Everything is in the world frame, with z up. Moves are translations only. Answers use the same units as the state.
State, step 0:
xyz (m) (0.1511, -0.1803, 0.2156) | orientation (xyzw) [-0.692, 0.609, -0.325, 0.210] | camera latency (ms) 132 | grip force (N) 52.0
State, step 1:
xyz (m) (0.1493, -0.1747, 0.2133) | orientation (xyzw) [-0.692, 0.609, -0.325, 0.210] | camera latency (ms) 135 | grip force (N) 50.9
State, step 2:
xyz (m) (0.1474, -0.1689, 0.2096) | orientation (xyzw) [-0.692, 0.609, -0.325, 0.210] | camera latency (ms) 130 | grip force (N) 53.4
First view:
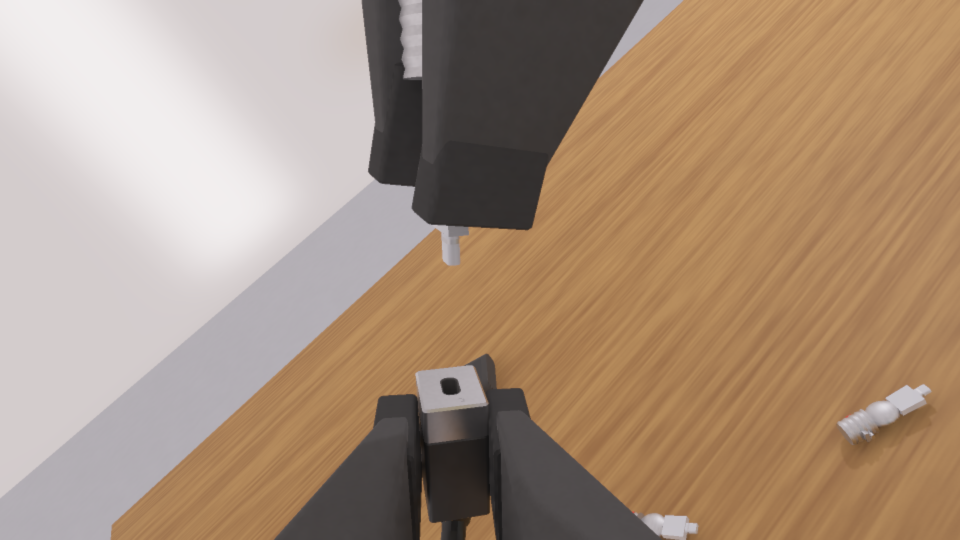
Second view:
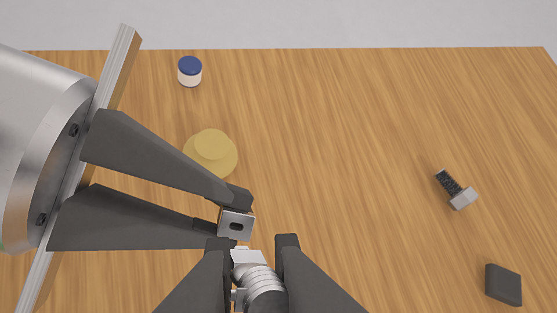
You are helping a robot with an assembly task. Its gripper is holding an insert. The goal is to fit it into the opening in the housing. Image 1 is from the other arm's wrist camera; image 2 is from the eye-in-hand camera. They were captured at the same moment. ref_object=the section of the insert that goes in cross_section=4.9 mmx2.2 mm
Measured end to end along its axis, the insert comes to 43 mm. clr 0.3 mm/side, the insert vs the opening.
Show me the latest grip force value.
53.4 N
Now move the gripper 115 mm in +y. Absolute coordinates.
(0.1474, -0.0539, 0.2096)
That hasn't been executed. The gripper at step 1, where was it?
(0.1493, -0.1747, 0.2133)
